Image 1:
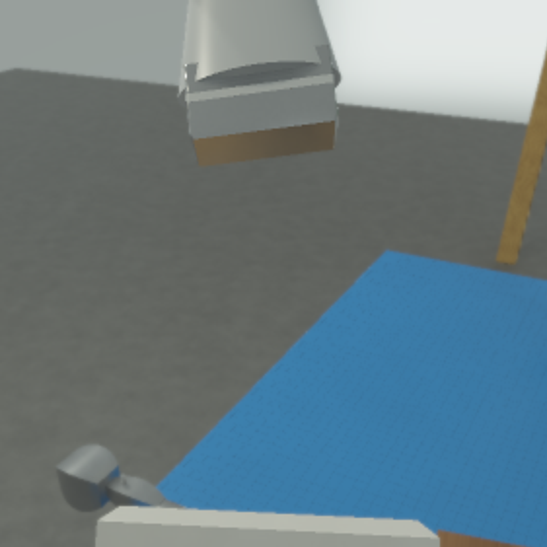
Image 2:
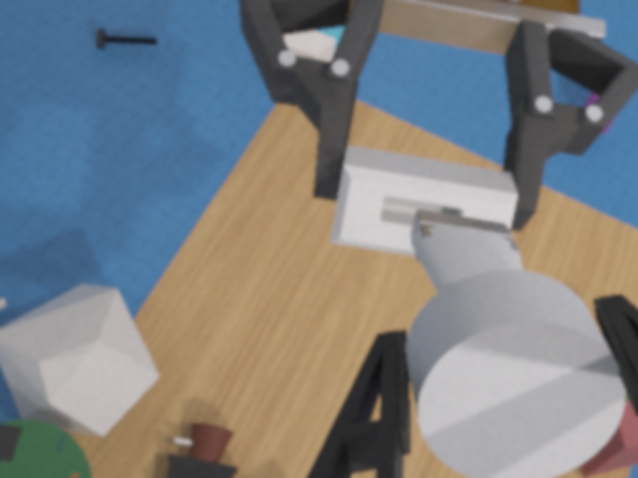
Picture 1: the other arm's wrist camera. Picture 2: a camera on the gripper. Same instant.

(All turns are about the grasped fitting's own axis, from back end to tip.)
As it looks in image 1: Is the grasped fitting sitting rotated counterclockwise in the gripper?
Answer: Yes

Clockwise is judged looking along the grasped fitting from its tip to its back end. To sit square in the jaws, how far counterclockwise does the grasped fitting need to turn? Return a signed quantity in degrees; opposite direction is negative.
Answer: -23.0

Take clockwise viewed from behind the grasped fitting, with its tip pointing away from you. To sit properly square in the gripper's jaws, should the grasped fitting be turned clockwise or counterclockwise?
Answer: Counterclockwise

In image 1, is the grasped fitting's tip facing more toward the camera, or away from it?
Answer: Toward

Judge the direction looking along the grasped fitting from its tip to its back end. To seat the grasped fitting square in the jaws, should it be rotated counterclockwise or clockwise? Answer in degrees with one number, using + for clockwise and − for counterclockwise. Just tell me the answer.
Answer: 23.0
